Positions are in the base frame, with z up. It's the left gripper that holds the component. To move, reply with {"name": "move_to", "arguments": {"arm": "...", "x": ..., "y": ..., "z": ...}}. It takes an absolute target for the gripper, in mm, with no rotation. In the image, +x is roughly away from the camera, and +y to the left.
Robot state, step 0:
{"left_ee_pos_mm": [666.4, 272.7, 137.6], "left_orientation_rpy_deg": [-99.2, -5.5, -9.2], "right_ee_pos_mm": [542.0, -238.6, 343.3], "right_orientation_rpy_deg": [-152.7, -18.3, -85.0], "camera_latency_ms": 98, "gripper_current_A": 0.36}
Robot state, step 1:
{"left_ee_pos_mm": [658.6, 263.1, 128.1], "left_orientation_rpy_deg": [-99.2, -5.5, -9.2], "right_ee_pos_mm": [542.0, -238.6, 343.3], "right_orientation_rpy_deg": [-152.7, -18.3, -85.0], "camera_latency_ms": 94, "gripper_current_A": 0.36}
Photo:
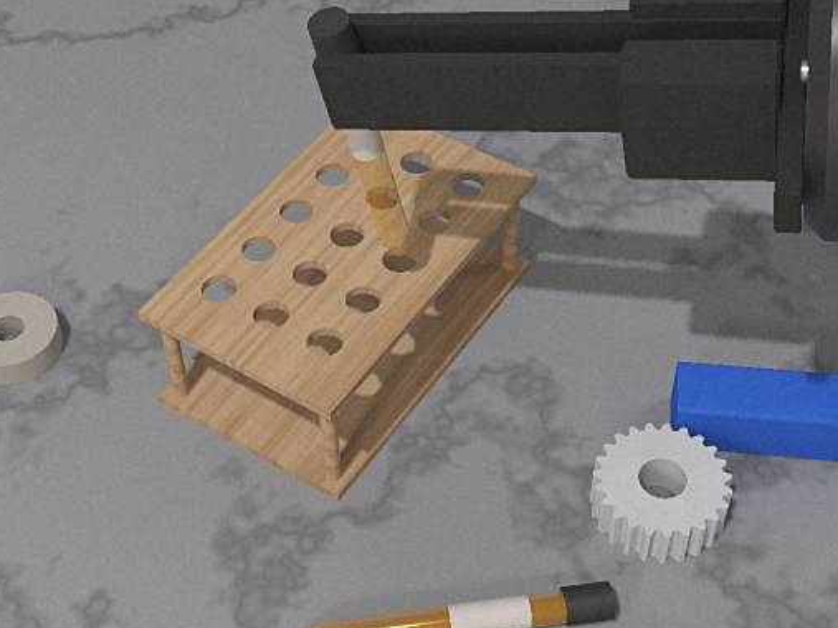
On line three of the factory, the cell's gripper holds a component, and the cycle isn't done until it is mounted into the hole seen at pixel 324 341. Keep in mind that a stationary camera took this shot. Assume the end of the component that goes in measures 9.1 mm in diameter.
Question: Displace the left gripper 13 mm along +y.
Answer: {"name": "move_to", "arguments": {"arm": "left", "x": 658.6, "y": 276.1, "z": 128.1}}
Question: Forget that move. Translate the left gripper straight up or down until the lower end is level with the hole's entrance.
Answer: {"name": "move_to", "arguments": {"arm": "left", "x": 658.6, "y": 263.1, "z": 115.8}}
